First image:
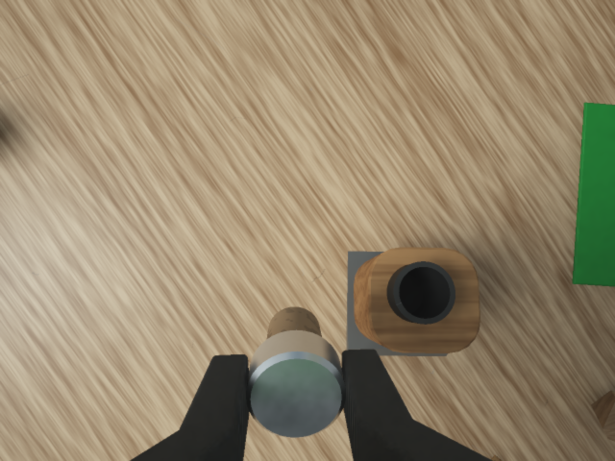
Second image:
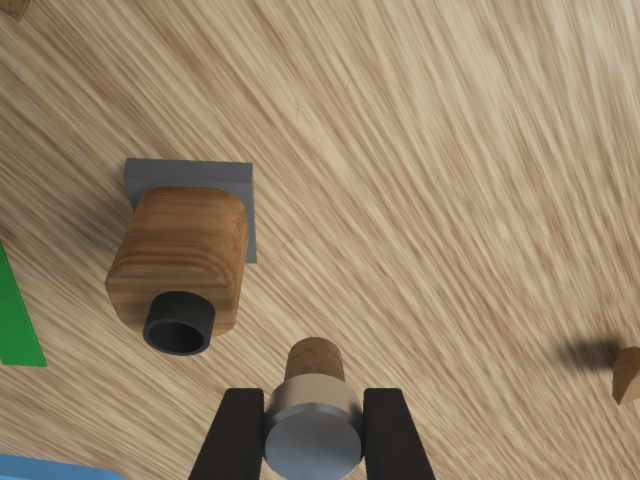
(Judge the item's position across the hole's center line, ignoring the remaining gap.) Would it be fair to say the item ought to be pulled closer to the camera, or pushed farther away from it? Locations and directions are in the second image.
pushed

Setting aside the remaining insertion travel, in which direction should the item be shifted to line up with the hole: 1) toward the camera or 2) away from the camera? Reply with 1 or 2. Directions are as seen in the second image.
2

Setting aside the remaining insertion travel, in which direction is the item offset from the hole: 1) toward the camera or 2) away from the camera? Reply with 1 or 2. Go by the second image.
1

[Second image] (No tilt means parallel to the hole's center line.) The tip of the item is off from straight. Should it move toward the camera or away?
toward

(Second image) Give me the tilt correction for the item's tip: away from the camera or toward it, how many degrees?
Toward the camera, 23.8°

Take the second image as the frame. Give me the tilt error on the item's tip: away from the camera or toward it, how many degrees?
Away from the camera, 23.8°

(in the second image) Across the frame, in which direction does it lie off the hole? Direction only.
right

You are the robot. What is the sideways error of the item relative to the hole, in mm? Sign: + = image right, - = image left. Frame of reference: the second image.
+35.7 mm

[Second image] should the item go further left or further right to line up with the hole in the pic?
further left

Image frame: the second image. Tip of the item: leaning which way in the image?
Right

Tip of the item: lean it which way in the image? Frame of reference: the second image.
Left
